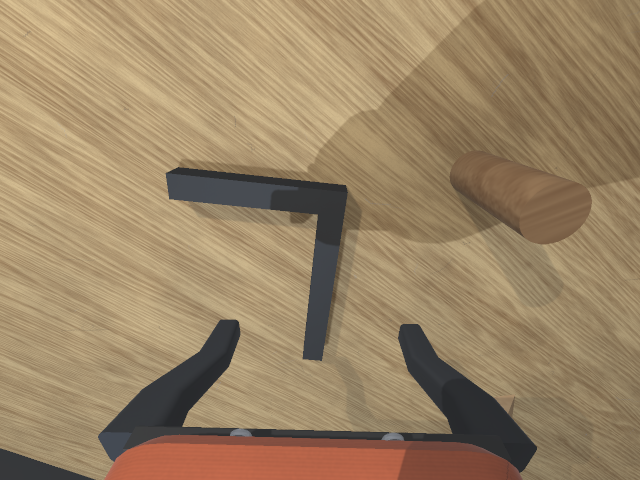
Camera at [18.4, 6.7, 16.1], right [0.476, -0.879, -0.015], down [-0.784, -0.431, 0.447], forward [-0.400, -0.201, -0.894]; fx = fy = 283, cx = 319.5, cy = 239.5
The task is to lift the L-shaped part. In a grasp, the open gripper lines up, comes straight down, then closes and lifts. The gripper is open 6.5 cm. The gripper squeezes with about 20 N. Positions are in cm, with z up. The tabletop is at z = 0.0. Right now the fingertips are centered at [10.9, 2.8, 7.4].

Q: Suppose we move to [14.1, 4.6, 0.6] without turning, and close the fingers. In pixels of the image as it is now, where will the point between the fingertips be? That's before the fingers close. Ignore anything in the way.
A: [320, 193]

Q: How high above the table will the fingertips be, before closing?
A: 0.6 cm

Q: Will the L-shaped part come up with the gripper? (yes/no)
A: no

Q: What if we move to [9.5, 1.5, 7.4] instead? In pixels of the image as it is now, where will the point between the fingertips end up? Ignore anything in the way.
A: [328, 362]

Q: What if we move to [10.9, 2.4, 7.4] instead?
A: [327, 335]
